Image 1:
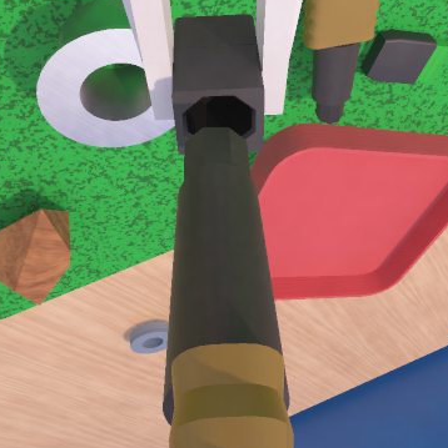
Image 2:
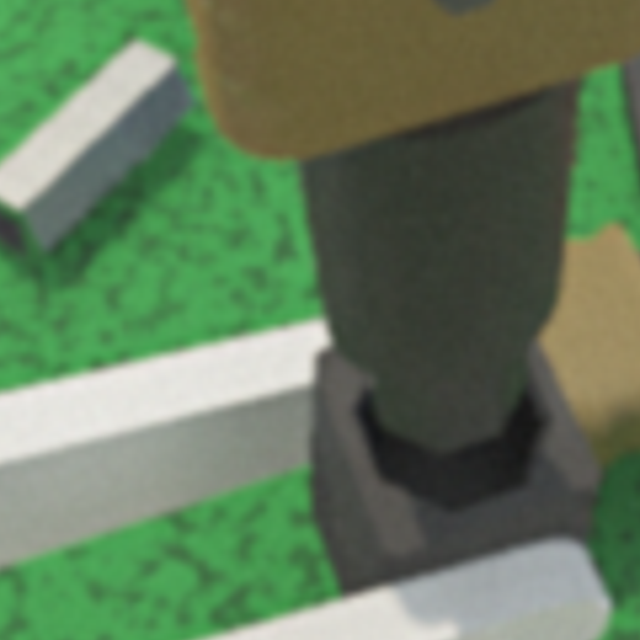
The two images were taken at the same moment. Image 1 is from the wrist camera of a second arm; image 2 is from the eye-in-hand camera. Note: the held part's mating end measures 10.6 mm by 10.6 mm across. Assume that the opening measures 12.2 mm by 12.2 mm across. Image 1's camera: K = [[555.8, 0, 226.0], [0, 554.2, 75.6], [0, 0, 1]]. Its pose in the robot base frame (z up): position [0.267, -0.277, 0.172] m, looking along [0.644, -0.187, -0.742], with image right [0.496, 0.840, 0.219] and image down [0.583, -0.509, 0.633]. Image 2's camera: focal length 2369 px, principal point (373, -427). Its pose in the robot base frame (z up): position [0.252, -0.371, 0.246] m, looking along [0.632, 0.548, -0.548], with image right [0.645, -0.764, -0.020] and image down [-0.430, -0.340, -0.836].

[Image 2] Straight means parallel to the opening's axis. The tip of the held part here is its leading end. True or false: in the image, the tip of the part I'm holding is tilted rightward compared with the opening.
True
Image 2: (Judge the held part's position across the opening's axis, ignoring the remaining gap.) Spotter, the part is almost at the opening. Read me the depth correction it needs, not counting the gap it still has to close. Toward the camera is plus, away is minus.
-1.5 mm
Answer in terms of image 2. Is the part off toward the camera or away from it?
toward
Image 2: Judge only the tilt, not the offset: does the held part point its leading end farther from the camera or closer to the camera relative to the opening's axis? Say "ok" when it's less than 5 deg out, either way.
ok
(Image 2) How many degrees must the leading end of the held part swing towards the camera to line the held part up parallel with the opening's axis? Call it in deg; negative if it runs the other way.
+1.9
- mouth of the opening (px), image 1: (219, 123)
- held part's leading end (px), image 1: (215, 149)
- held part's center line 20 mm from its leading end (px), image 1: (219, 244)
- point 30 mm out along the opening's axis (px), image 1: (227, 268)
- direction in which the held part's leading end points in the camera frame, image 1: [-0.04, -0.59, 0.81]
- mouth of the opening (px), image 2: (453, 415)
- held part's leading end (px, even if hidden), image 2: (444, 378)
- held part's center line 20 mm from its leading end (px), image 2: (440, 228)
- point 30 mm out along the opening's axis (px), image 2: (476, 183)
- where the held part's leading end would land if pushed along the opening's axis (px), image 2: (439, 433)
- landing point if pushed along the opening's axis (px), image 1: (214, 117)
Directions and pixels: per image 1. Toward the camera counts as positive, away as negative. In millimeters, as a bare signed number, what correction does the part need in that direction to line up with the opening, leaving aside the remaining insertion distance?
-1.4
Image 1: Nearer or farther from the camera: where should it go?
farther
